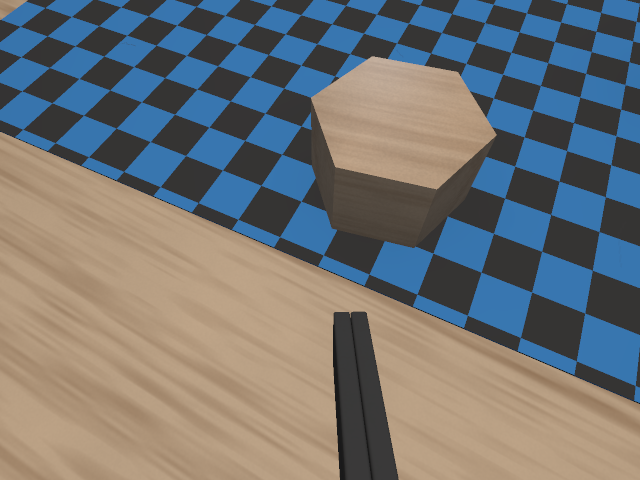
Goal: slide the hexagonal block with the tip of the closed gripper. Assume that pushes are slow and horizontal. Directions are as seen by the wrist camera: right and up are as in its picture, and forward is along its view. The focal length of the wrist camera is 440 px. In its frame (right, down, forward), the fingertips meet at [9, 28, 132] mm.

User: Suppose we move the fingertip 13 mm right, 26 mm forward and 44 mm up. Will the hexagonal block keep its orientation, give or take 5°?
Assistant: Yes
